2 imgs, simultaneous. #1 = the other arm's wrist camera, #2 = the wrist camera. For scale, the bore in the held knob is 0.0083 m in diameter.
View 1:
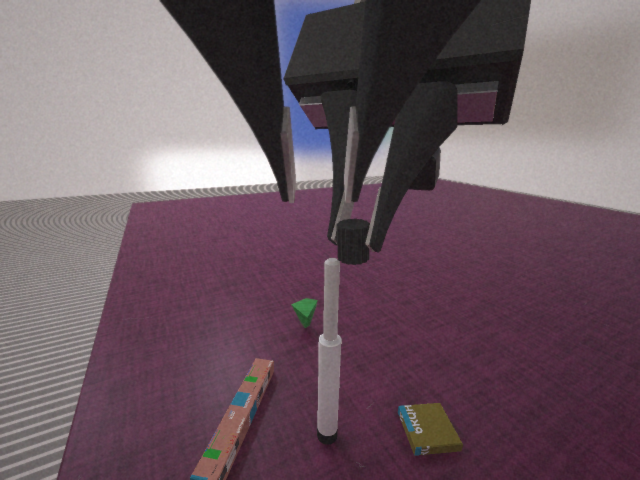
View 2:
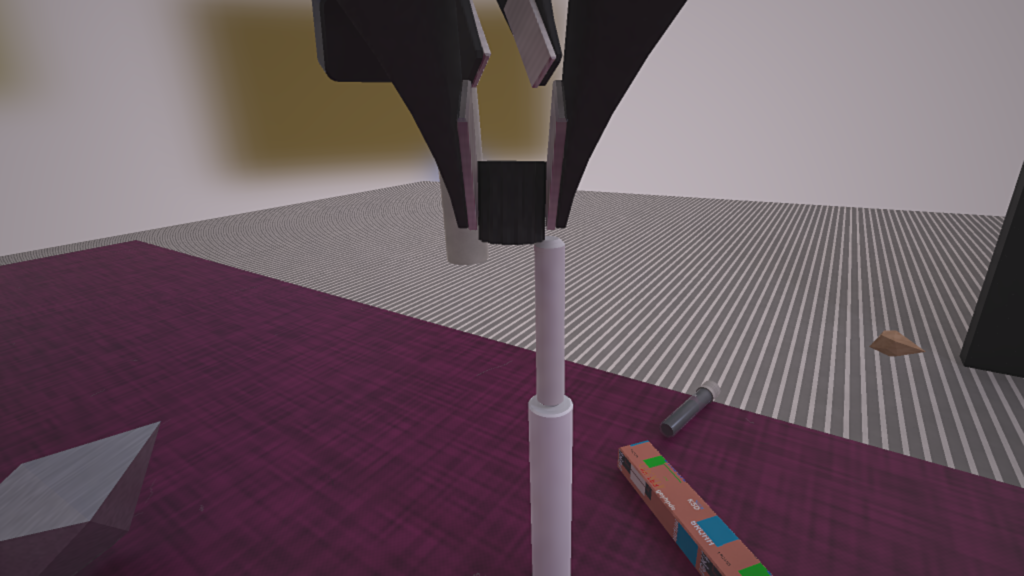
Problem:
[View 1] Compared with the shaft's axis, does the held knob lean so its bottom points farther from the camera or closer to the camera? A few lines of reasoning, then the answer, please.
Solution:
Bottom at (353, 257)
10 mm back along its center line: (353, 239)
If it were straight, that would be at (354, 239)
The difference has a component of 0.3 px closer to the camera
At about 0.67 px/mm, that's 0.3 / 0.67 = 0.4 mm
Its back end leans asin(0.4 / 10) = 2° that way, so its bottom points farther from the camera
Final answer: farther

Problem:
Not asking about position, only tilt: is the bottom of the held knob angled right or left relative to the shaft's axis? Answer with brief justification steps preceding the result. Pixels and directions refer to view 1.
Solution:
Bottom at (353, 257)
10 mm back along its center line: (353, 239)
If it were straight, that would be at (354, 239)
The difference has a component of 1.2 px left
At about 2.0 px/mm, that's 1.2 / 2.0 = 0.6 mm
Its back end leans asin(0.6 / 10) = 3° that way, so its bottom points right
Final answer: right
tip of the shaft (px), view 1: (332, 259)
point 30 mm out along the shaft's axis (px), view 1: (334, 202)
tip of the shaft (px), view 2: (549, 238)
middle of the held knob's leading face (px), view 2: (511, 239)
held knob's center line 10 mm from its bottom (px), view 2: (511, 197)
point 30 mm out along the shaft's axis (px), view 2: (548, 113)
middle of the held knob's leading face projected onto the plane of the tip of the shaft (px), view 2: (511, 244)
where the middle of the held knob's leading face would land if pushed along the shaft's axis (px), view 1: (353, 260)

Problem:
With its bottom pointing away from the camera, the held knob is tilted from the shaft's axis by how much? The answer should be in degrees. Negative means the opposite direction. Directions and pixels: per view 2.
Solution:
-4
